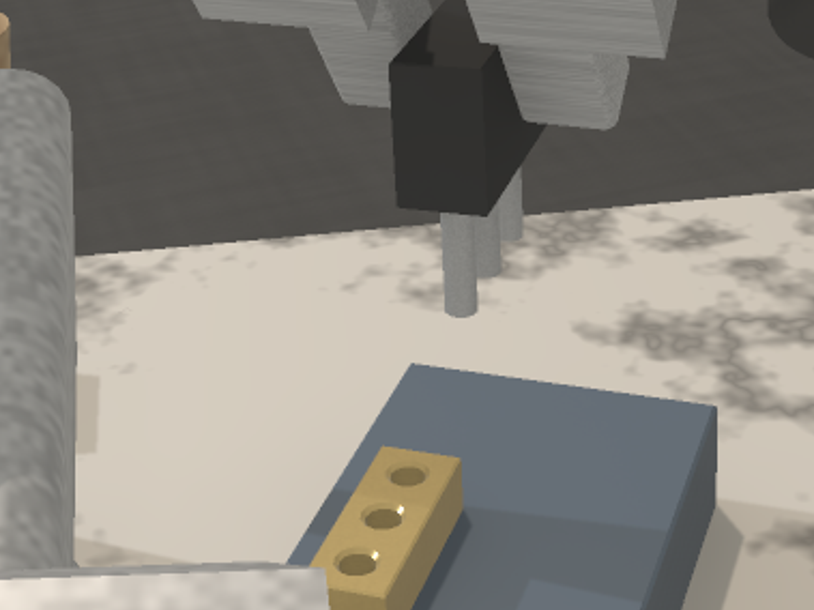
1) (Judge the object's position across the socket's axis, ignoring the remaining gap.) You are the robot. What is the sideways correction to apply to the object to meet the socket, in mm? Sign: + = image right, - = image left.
-17.1 mm
